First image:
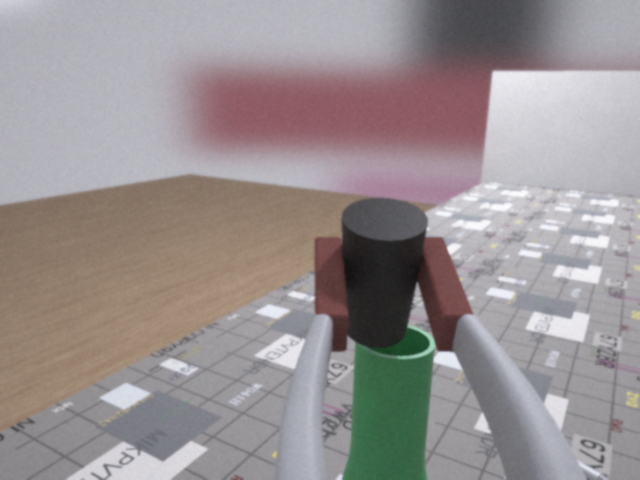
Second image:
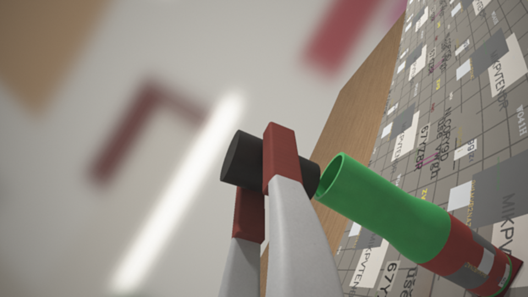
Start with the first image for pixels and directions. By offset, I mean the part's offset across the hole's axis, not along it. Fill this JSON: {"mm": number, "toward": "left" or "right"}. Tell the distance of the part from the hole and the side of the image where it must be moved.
{"mm": 7.0, "toward": "right"}
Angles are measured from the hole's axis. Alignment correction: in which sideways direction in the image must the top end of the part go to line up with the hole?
Left
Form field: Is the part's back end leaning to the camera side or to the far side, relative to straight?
The back end leans 17° to the camera side.
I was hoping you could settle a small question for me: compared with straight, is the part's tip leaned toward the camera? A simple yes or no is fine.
No
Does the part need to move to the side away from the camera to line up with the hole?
Yes
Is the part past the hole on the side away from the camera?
No
